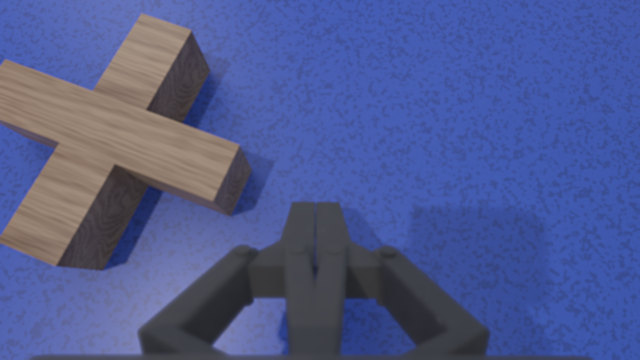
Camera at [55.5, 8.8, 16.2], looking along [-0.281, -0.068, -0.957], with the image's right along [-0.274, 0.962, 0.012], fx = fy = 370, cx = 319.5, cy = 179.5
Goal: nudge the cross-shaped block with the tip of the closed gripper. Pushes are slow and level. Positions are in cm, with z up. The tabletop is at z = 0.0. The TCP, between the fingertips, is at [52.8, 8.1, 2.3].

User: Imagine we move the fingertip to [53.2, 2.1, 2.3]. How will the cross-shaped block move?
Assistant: It slides, and turns clockwise by about 10° (seen from above).
